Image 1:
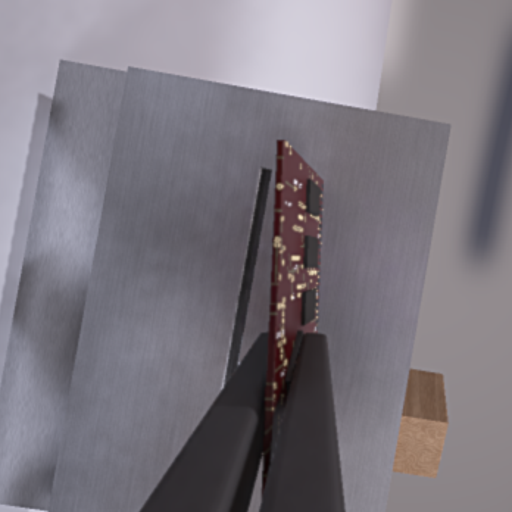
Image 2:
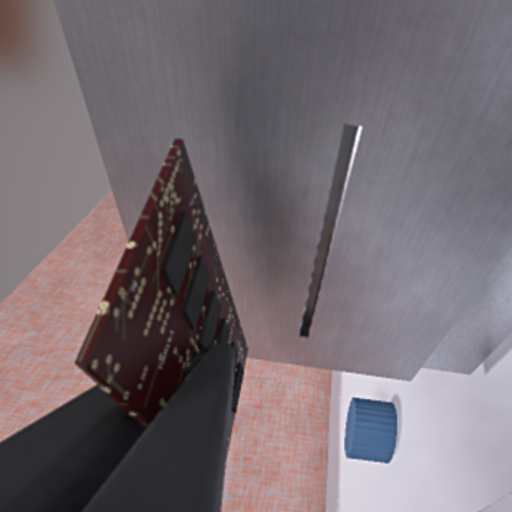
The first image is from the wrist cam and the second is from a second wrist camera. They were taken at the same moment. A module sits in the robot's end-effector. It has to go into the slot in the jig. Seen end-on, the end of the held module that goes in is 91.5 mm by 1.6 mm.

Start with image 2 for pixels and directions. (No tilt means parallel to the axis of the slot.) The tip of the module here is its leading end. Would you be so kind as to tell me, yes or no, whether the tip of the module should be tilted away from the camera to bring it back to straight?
Yes
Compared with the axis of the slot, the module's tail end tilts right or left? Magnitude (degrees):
right, 1 degree
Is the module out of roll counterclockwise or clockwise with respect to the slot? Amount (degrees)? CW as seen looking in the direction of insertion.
counterclockwise, 8 degrees
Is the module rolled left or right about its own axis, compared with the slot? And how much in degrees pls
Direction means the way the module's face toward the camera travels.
left, 8 degrees
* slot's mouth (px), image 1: (241, 311)
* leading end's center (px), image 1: (315, 333)
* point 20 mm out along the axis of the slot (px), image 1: (215, 322)
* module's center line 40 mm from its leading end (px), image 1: (277, 364)
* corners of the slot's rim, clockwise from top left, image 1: (261, 170), (270, 172), (221, 453), (211, 452)
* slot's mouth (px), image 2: (321, 261)
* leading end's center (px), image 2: (223, 275)
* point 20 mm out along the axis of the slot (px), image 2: (313, 320)
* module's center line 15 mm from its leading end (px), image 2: (210, 324)
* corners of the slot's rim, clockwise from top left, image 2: (343, 129), (358, 131), (308, 336), (299, 335)
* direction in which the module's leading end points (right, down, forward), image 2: [0.07, -0.79, 0.61]
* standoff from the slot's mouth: 10.7 mm
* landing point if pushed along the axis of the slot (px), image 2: (231, 245)
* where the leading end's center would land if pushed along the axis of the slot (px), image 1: (321, 326)
